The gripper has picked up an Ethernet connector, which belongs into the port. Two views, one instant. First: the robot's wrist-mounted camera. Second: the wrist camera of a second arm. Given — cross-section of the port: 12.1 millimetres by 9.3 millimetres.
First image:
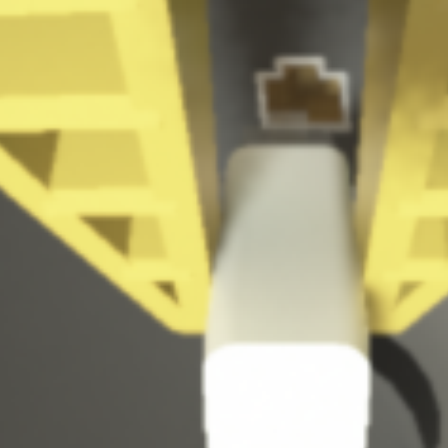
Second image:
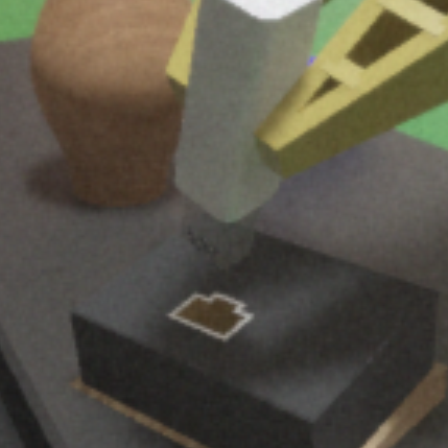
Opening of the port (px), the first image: x=303, y=100
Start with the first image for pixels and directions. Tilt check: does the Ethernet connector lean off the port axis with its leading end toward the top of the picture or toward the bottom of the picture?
Up
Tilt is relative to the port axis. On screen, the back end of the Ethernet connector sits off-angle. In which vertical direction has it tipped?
Down
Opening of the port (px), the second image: x=210, y=316
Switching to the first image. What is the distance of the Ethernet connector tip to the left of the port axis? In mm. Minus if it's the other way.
-3.5
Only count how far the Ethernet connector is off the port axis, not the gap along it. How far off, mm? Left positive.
-3.5 mm
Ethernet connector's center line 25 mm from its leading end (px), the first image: x=287, y=238
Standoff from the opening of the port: 18.3 mm
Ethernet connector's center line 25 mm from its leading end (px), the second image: x=233, y=143
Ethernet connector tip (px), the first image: x=287, y=148
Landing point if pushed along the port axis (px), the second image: x=220, y=324
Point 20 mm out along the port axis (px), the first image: x=258, y=144
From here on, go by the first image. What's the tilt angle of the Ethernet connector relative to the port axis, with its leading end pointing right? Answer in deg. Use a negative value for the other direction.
-18.0
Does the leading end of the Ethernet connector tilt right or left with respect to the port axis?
Left
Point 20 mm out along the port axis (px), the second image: x=202, y=229
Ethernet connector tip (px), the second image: x=214, y=245
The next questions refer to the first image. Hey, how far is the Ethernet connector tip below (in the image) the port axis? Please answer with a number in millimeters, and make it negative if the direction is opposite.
0.8
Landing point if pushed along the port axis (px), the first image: x=325, y=108
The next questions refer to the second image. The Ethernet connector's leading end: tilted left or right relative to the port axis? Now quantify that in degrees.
Left, 10.2 degrees
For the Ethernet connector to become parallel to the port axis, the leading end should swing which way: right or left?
Right
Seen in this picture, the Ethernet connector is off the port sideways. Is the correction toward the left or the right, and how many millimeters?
Toward the left, 1.9 mm
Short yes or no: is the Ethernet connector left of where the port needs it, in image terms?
No
